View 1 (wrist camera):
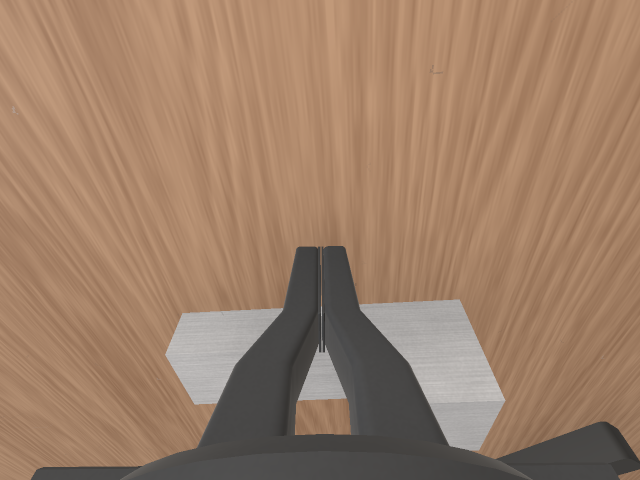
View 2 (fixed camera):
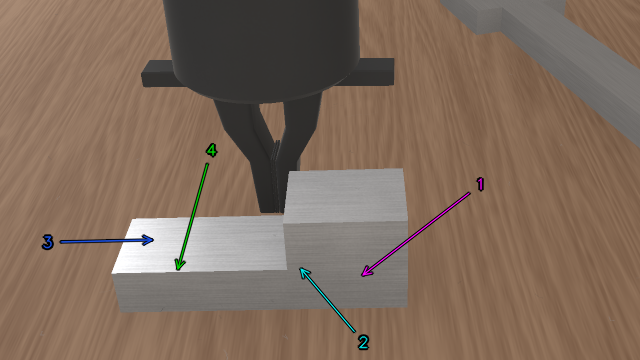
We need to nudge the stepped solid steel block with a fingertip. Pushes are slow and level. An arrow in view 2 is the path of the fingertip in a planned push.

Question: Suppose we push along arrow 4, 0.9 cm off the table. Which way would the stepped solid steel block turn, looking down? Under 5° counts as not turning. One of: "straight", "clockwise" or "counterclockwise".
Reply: counterclockwise

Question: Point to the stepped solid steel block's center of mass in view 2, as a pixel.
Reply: [288, 248]
